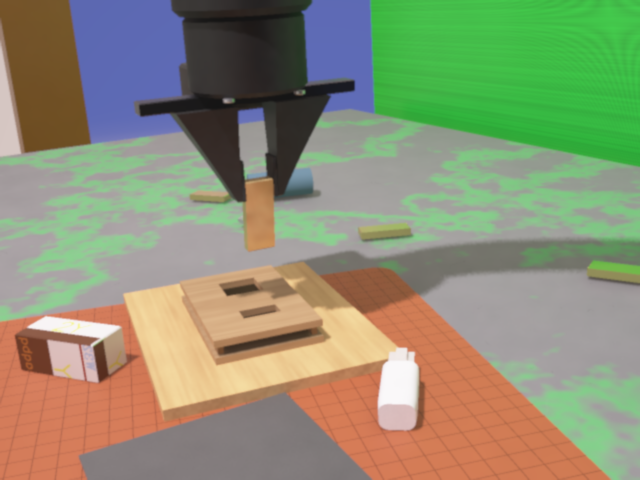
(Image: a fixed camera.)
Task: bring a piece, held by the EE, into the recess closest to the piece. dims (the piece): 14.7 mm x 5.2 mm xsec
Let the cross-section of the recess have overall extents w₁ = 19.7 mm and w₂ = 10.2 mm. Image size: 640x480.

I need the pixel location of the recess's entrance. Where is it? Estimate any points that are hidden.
(259,311)

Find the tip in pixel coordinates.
(259,247)

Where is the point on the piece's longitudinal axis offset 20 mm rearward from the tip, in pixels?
(258,211)

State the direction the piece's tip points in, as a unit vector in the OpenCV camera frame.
[0.00, 0.91, 0.42]

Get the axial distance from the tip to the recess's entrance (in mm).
31.7

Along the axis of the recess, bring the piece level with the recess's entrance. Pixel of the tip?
(264,305)

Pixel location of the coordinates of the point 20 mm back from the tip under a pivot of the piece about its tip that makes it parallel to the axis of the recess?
(256,210)

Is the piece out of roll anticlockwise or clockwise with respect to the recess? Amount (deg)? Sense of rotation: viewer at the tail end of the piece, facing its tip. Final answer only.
5 deg anticlockwise

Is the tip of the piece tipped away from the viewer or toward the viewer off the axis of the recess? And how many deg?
7 deg away

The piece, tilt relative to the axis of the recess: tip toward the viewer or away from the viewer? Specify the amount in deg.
7 deg away

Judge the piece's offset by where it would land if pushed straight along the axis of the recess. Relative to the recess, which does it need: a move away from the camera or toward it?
toward

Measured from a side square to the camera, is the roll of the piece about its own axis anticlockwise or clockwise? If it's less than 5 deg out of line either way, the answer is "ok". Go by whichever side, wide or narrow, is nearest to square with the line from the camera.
Anticlockwise

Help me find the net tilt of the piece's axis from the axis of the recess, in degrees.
7
